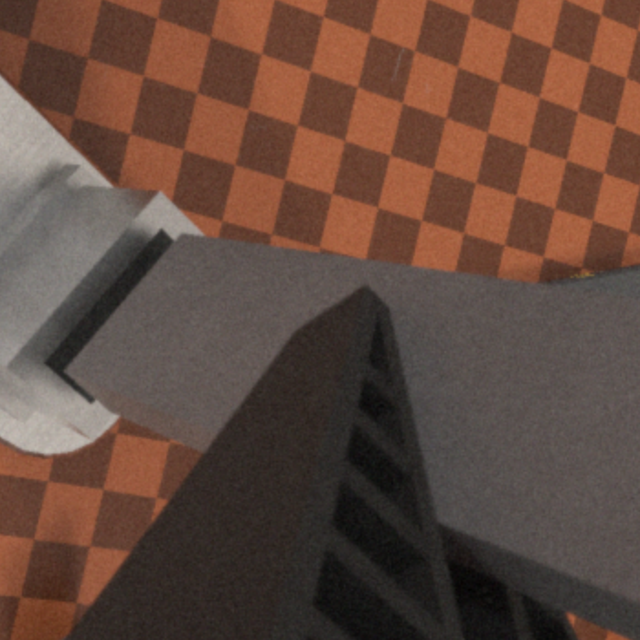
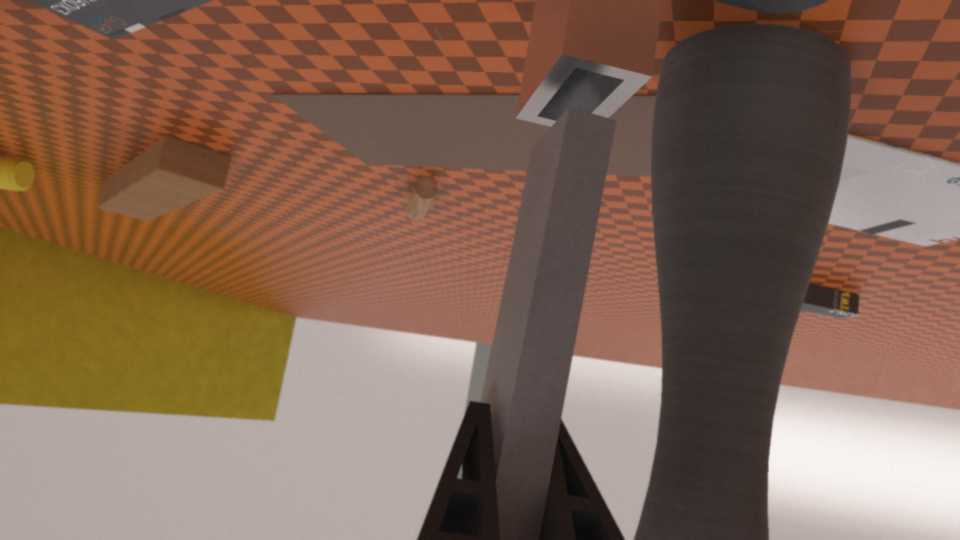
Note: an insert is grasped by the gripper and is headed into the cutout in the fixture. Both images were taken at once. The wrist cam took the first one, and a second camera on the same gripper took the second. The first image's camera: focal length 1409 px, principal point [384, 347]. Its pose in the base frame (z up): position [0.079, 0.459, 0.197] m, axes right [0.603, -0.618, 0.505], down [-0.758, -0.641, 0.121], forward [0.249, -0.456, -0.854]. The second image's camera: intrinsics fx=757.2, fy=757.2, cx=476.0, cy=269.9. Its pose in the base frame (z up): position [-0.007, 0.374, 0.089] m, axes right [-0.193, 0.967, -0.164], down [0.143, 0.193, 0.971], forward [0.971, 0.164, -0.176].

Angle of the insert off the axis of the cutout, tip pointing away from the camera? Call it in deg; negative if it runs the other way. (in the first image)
-2
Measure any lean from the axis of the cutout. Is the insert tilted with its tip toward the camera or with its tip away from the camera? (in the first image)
It's tilted 2° with its tip toward the camera.
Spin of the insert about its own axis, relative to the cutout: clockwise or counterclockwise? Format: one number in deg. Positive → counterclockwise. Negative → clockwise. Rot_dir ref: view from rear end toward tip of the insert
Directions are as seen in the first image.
0
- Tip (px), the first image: [146, 321]
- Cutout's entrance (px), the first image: [126, 315]
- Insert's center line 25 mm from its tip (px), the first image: [245, 350]
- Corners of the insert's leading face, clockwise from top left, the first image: [181, 232], [223, 275], [110, 412], [63, 371]
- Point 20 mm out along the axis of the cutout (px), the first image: [192, 334]
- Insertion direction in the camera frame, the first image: [-0.51, -0.12, 0.85]
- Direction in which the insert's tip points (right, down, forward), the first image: [-0.54, -0.13, 0.83]
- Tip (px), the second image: [571, 134]
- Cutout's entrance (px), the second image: [577, 99]
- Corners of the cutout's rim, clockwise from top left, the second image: [575, 67], [624, 79], [578, 126], [536, 116]
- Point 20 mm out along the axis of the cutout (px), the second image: [559, 217]
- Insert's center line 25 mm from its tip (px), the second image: [541, 285]
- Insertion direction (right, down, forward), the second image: [0.16, -0.97, 0.18]
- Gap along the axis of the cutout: 6.1 mm
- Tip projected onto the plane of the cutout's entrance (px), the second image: [576, 99]
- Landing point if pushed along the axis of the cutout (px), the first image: [127, 316]
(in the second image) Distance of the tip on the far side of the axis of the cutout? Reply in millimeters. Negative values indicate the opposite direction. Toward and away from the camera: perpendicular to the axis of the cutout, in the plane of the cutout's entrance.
0.0
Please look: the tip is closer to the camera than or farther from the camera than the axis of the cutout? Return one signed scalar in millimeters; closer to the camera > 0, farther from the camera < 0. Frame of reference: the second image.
0.0
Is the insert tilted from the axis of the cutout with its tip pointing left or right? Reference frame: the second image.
Right
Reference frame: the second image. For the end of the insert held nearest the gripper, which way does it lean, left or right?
left
